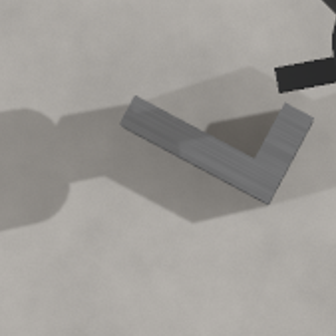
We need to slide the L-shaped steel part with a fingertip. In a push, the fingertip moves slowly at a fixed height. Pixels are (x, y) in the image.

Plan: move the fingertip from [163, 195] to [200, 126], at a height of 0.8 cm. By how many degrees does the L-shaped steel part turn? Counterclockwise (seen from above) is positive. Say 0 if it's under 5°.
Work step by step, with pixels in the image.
In the image, it goes mostly up.
The center of mass is at [225, 148].
The push's line passes left of the center of mass.
Pushing up, left of the center of mass, turns it clockwise.
Answer: -29
